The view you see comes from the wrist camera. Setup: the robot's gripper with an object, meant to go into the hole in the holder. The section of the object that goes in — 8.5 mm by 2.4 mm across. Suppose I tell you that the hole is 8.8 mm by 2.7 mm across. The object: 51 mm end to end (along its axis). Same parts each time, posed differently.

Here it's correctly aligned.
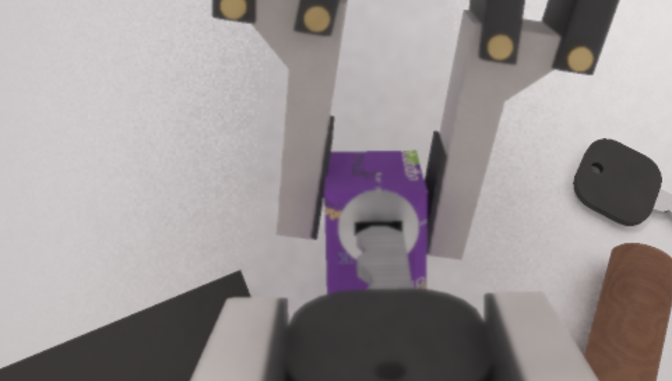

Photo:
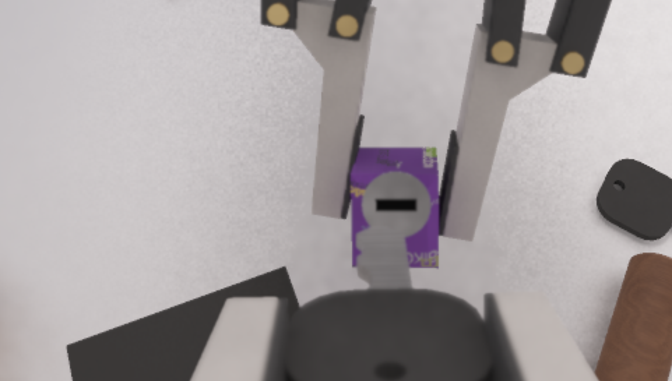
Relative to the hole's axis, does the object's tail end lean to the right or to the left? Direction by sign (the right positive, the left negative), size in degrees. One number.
5

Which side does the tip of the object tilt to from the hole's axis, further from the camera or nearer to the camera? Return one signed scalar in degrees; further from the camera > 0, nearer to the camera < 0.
-3

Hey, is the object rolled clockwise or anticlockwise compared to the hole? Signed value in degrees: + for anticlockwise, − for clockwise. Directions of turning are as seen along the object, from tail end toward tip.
0

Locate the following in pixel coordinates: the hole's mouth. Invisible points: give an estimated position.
[396, 205]

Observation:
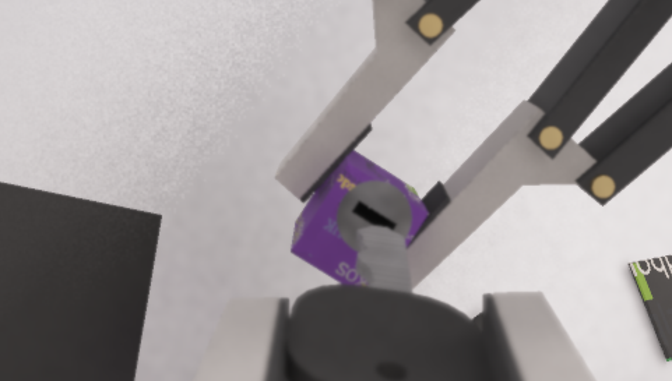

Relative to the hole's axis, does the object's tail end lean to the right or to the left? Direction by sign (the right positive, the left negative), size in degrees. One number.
-2

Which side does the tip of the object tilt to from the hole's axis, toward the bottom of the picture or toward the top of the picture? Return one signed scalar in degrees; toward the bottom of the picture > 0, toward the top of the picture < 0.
-9

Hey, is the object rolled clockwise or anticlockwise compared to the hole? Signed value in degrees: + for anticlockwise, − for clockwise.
24

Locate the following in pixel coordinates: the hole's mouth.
[374, 218]

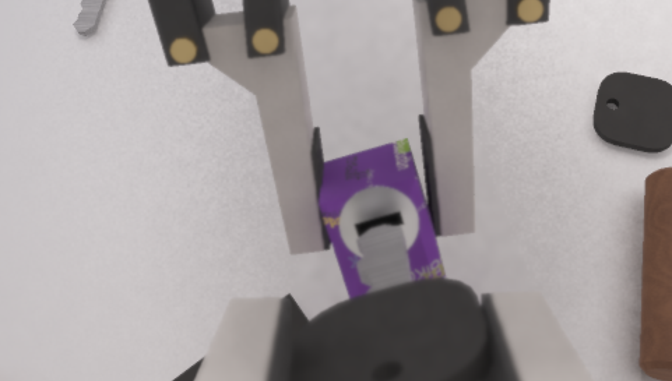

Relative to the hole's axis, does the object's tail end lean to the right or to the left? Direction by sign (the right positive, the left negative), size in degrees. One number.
0

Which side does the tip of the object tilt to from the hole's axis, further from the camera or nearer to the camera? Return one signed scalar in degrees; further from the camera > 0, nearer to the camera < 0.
0

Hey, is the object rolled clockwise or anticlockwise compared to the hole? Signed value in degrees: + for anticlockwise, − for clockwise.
0

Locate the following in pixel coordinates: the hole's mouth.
[379, 224]

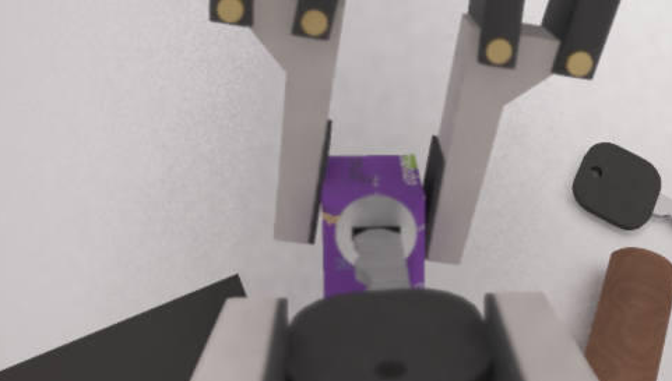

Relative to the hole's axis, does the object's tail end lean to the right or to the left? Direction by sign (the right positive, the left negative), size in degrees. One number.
1

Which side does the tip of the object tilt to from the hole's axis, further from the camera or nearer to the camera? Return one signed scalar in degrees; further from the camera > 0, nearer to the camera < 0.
1

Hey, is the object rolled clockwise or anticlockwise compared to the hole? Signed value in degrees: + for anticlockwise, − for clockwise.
2

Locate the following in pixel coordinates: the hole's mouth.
[376, 233]
